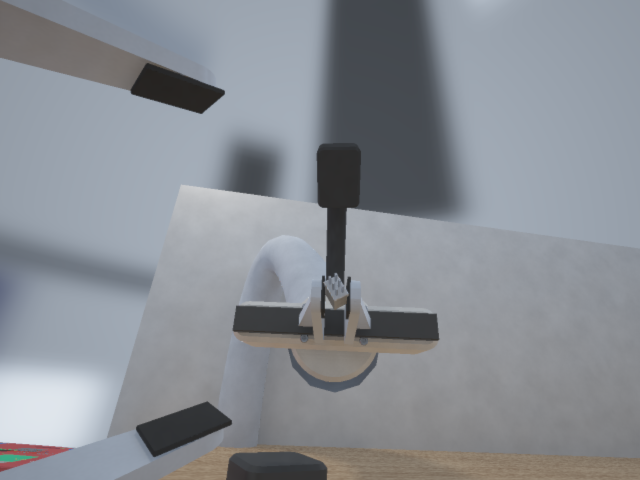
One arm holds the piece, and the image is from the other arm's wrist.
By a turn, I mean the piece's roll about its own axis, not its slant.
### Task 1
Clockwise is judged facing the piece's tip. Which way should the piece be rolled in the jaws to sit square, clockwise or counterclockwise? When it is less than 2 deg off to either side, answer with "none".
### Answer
Clockwise
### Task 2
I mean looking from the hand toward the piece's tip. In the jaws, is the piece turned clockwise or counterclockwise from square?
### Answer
Clockwise
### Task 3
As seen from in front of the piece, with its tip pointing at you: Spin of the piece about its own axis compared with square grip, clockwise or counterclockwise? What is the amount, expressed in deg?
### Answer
Counterclockwise, 30.7 deg
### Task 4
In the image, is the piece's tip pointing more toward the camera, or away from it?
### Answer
Toward
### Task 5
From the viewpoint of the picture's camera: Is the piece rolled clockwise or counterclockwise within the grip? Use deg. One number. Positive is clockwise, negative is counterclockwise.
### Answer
-30.7
